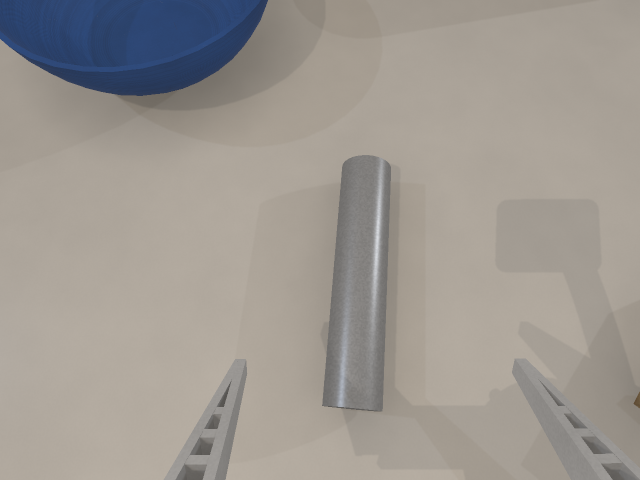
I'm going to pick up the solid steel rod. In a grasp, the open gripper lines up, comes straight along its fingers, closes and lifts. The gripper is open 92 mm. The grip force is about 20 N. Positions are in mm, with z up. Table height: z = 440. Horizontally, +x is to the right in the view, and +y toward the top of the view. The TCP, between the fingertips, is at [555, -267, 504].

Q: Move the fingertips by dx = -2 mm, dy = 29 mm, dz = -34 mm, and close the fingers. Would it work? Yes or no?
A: No

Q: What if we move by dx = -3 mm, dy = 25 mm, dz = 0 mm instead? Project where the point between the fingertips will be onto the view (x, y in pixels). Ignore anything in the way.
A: [369, 294]

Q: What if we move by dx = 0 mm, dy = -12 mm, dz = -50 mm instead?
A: [366, 406]

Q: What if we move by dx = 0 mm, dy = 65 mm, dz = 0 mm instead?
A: [371, 197]

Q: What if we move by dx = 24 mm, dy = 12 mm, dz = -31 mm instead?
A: [426, 344]

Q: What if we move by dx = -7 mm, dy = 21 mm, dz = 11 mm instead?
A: [359, 299]

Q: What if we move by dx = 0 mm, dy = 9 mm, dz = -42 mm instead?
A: [366, 356]

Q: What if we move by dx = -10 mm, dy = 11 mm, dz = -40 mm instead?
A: [343, 349]

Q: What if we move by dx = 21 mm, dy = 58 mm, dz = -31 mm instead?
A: [410, 242]
